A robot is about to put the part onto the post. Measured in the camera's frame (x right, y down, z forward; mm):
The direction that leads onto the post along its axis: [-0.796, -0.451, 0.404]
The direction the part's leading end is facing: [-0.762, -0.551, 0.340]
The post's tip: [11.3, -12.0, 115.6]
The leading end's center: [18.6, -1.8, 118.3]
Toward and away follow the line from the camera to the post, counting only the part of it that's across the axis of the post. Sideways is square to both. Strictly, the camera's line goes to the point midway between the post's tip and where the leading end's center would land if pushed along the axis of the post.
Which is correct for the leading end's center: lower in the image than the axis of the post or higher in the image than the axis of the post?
lower
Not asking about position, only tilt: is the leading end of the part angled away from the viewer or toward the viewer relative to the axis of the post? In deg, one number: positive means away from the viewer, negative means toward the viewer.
-3
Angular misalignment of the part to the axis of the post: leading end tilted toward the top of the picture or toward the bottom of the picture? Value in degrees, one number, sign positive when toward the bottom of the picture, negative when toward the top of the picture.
-6
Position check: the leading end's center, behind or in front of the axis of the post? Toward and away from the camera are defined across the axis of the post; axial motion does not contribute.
behind
